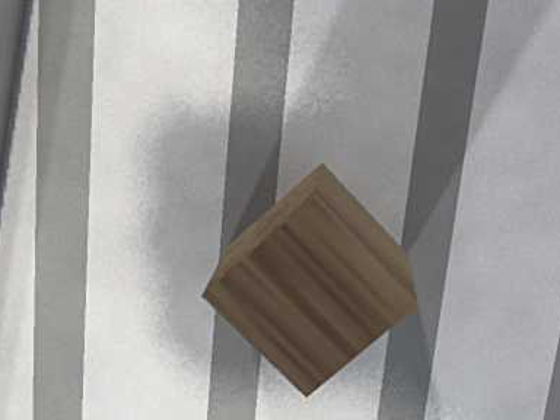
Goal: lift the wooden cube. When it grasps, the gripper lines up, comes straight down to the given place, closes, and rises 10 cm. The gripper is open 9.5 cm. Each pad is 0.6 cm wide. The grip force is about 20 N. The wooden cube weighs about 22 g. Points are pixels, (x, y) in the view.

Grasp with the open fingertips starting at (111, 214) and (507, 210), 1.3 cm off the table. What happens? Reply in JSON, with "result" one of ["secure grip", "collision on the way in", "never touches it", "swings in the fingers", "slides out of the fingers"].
{"result": "slides out of the fingers"}
